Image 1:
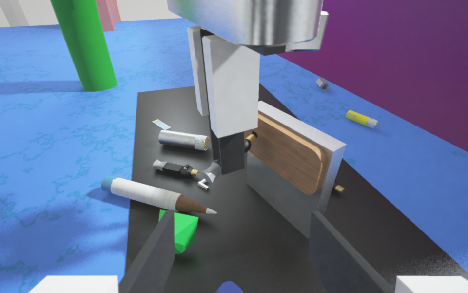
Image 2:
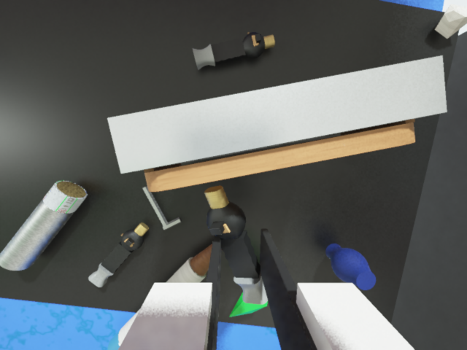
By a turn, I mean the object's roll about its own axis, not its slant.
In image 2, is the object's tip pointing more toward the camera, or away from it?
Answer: Toward
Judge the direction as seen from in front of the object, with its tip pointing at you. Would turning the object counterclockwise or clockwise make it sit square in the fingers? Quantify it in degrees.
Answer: 21° counterclockwise
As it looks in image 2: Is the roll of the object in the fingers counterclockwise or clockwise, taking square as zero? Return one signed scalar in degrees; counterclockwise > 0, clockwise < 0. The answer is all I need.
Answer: -21
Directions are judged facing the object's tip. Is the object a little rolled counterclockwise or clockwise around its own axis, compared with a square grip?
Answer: Clockwise
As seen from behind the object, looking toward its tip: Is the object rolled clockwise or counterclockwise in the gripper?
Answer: Counterclockwise
